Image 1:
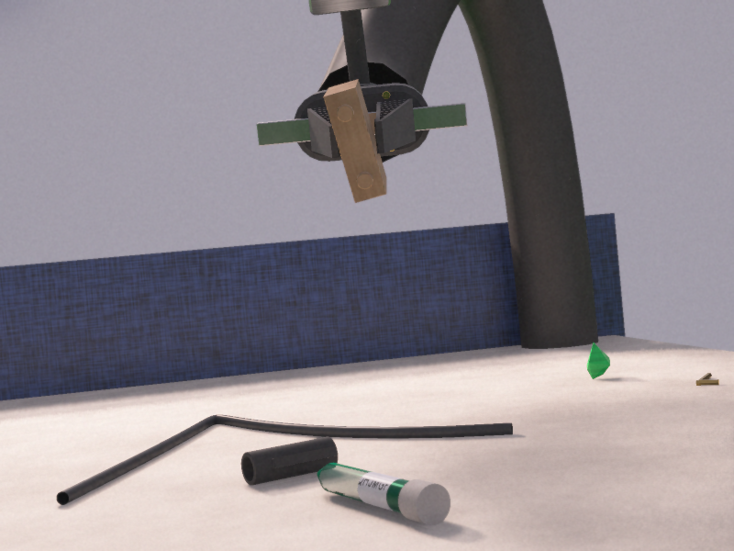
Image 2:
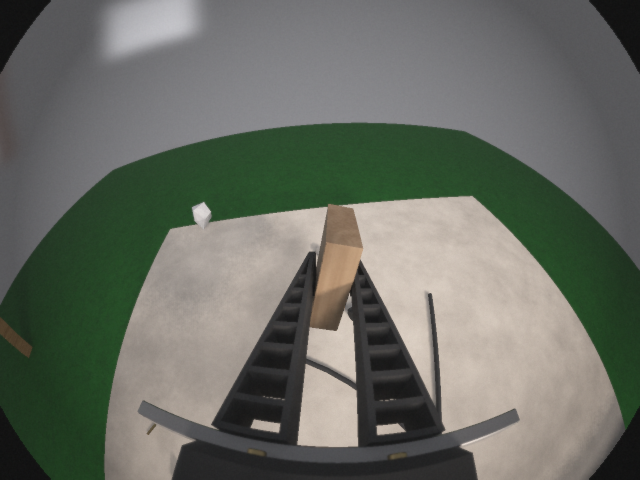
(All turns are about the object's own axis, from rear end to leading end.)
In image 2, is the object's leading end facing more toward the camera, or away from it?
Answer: Away
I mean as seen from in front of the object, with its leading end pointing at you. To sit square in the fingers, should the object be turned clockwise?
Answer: Yes
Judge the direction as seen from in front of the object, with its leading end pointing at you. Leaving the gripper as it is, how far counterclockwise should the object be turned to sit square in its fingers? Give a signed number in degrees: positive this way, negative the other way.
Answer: -11
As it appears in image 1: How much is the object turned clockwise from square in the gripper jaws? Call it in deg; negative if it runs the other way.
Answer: -11
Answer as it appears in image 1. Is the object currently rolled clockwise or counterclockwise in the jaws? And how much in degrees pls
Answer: Counterclockwise, 11°
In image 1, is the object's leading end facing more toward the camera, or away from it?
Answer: Toward
